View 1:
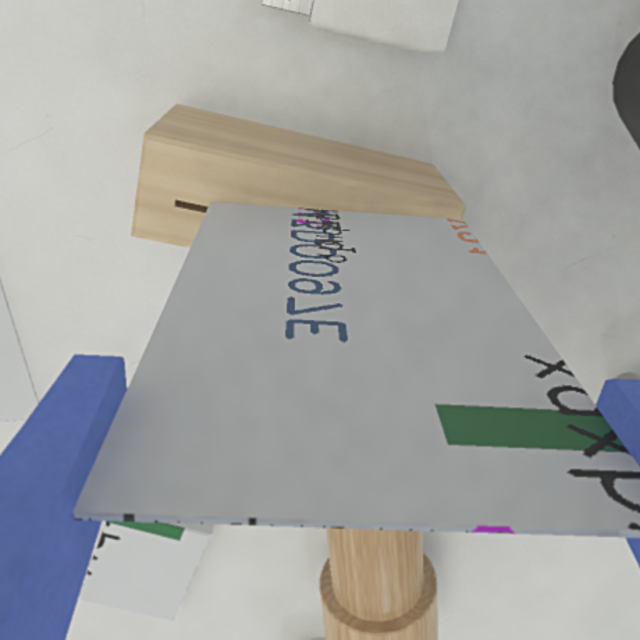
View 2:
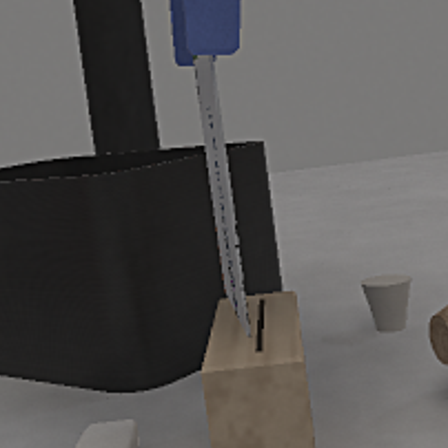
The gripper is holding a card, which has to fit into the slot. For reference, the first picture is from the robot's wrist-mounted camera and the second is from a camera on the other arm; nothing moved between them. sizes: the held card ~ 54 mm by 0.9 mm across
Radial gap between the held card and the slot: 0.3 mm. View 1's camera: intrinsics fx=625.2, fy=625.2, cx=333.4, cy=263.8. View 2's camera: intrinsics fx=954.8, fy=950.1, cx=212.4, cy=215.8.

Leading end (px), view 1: x=338, y=212
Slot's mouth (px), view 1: x=300, y=229
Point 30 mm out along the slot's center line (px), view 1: x=301, y=289
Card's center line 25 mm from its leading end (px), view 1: x=346, y=257
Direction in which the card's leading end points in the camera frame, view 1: [-0.05, -0.40, 0.92]
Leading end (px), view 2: x=236, y=312
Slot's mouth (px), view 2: x=260, y=322
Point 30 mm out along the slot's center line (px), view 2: x=245, y=209
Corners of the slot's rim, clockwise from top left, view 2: x=259, y=299, x=264, y=299, x=262, y=350, x=255, y=351
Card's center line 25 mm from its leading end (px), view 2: x=224, y=220
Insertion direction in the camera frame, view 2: [0.13, 0.98, 0.13]
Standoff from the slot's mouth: 1.8 mm
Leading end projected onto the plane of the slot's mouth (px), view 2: x=237, y=318
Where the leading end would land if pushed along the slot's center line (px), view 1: x=338, y=209
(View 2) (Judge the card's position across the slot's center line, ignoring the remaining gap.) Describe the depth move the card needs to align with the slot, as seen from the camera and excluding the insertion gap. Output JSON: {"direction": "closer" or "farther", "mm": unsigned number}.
{"direction": "closer", "mm": 7.3}
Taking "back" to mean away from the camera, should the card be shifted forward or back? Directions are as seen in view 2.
forward
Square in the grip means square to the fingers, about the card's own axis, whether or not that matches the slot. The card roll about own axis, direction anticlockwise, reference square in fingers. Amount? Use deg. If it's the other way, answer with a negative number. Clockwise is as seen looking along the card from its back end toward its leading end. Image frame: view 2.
0
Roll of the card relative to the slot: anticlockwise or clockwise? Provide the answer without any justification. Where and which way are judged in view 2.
Anticlockwise
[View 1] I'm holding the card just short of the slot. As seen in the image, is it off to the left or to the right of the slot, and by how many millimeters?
To the right, 8.5 mm
